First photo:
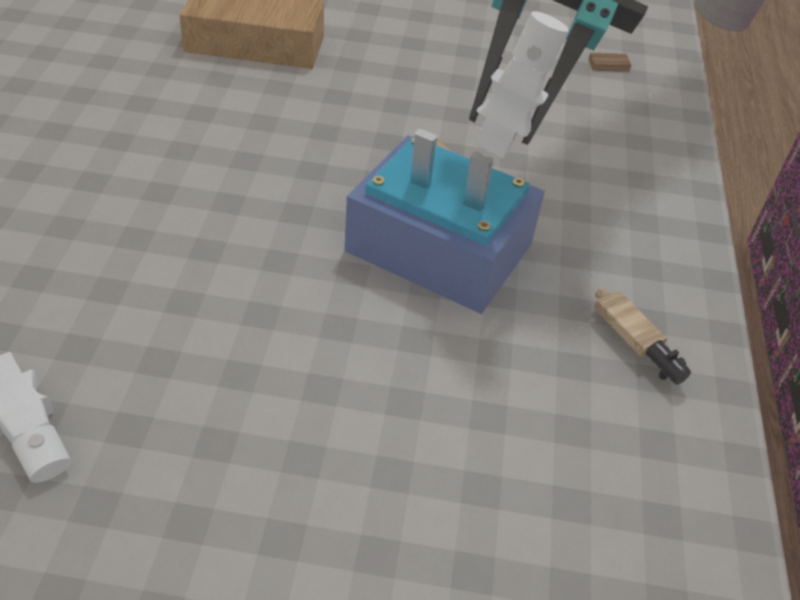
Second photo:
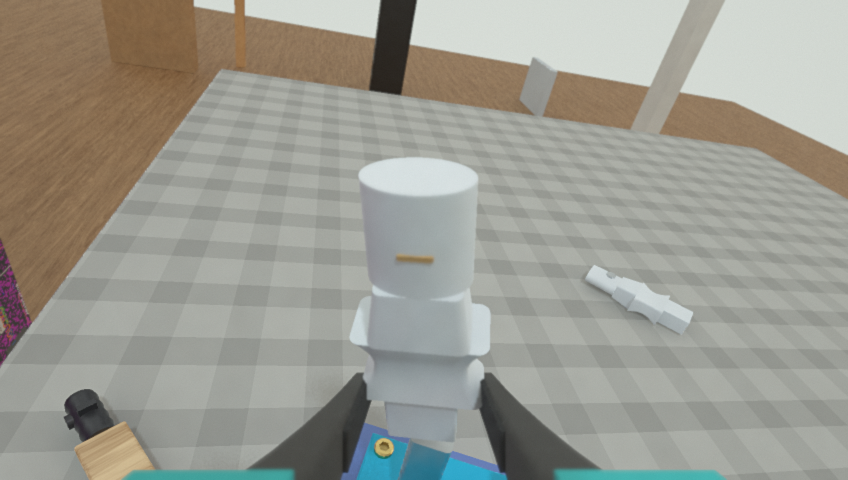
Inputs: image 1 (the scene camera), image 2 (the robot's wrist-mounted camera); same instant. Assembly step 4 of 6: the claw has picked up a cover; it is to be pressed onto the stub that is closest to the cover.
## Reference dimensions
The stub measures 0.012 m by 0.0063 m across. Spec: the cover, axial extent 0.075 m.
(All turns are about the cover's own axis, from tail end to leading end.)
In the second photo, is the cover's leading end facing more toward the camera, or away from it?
Away
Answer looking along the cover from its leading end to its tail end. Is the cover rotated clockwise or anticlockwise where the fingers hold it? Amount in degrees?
Anticlockwise, 7°
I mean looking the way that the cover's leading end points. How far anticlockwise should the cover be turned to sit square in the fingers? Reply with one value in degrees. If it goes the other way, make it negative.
7
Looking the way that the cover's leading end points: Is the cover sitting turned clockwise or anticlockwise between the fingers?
Clockwise
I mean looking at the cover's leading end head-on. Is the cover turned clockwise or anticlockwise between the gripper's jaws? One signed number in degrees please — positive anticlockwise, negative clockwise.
7
